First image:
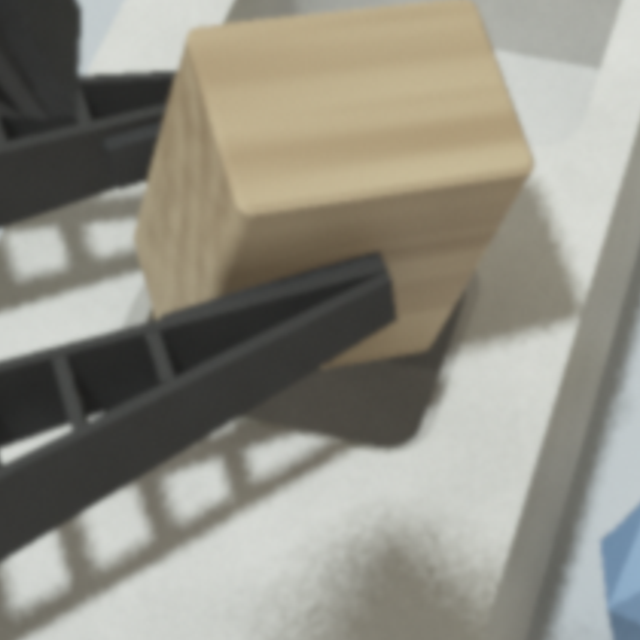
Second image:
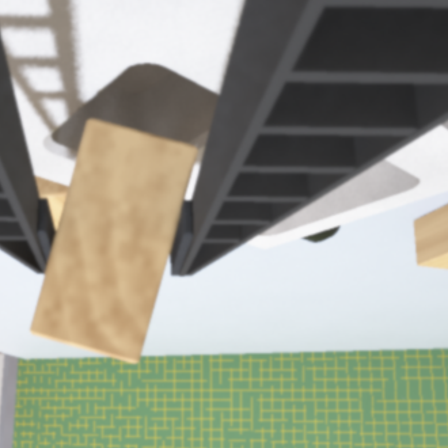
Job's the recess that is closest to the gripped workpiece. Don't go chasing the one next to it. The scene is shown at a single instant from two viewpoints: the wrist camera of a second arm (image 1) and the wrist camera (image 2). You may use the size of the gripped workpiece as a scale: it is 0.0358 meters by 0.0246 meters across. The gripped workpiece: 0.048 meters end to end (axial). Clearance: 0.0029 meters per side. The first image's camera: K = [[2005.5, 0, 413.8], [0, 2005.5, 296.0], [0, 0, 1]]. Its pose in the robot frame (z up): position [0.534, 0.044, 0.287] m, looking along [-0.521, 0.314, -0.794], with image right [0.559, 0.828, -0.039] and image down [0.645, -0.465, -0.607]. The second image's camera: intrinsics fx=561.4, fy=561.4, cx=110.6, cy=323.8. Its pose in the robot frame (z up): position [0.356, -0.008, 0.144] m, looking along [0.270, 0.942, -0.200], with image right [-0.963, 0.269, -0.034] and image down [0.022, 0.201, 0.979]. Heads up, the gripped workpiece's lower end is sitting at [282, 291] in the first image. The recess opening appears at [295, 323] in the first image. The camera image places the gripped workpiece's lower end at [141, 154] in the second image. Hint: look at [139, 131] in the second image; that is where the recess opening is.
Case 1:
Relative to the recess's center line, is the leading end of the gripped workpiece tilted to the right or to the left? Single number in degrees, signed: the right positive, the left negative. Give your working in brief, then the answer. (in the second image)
Leading end at [141, 154]
30 mm back along its center line: [108, 274]
If it were straight, that would be at [138, 274]
The difference has a component of 31.1 px to the left
At about 4.23 px/mm, that's 31.1 / 4.23 = 7.4 mm
Its rear end leans asin(7.4 / 30) = 14° that way, so its leading end points to the right
So: +14
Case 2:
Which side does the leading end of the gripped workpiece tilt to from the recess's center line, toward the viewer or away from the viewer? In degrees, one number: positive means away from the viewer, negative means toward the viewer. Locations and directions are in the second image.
-13
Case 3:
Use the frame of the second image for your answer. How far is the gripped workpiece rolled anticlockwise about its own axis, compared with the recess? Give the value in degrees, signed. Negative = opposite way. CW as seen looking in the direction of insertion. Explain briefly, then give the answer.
Across its leading end, its midline runs from [95, 142] to [188, 167]
Matched to the recess, that would run from [102, 135] to [177, 171]
So it's rolled about 35° anticlockwise
So: +35
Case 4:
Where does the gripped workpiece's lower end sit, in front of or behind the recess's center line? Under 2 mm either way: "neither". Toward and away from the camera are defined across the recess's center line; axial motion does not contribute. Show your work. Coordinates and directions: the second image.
The second image: leading end at [141, 154], recess at [139, 131]
The first image: leading end at [282, 291], recess at [295, 323]
Let g be the gap along the axis, d the offset away from the second image's camera, and s the offset to the right in the second image
s ≈ 0.8 mm
In the second image it looks 5.2 mm out along the axis: 0.86 g + 0.51 d = 5.2
In the first image it looks -1.1 mm across the axis (right is positive): 0.98 d - 0.21 s = -1.1
Solving: g = 6.6 mm, d = -1.0 mm
So: neither
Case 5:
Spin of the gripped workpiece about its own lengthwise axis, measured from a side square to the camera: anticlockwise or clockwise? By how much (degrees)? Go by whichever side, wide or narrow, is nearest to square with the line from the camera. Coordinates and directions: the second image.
3 degrees anticlockwise
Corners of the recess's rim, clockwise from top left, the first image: [191, 210], [473, 268], [410, 446], [112, 379]
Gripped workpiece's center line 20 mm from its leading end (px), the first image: [313, 217]
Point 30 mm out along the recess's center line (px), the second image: [136, 248]
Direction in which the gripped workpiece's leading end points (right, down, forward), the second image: [0.27, -0.96, -0.03]
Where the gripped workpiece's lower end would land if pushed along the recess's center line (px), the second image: [142, 129]
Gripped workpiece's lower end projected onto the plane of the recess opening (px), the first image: [286, 321]
